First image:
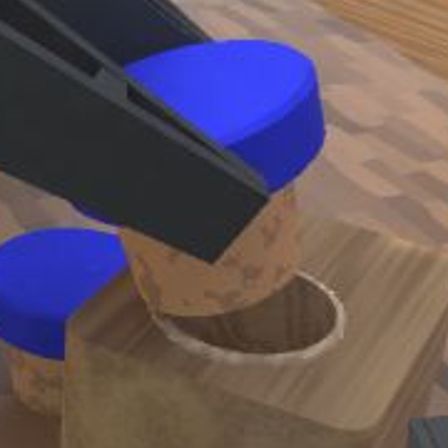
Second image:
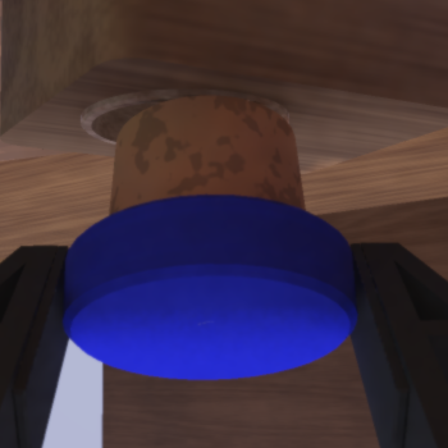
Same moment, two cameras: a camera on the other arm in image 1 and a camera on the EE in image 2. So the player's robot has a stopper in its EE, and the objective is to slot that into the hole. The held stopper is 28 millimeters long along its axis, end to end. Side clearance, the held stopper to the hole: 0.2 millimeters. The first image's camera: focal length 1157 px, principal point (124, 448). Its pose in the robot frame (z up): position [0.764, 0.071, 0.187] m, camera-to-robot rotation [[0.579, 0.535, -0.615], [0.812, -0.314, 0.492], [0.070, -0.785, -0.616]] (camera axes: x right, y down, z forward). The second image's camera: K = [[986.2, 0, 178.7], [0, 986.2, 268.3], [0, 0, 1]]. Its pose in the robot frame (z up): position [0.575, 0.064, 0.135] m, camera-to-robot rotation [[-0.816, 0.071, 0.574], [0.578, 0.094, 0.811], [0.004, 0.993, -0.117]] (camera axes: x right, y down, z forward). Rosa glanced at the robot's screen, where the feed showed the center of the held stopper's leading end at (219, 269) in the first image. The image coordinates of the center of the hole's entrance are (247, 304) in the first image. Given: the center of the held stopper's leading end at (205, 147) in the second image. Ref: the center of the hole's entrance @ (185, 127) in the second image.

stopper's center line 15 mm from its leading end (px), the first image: (198, 180)
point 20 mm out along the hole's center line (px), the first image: (266, 182)
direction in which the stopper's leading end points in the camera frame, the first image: [0.25, 0.76, 0.60]
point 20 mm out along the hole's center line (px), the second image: (185, 263)
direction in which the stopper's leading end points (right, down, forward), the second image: [-0.01, -0.90, 0.43]
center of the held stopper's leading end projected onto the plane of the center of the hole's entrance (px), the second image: (205, 118)
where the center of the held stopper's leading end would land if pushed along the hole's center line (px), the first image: (216, 293)
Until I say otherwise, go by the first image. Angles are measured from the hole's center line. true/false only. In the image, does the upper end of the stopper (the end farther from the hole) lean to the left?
true
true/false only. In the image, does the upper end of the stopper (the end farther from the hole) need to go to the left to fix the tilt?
false
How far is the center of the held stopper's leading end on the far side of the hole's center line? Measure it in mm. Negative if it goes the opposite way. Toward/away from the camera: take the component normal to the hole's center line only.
+2.1
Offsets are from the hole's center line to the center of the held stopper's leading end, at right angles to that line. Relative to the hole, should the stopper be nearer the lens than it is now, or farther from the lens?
Nearer
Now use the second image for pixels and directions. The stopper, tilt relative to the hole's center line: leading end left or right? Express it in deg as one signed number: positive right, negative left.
-1
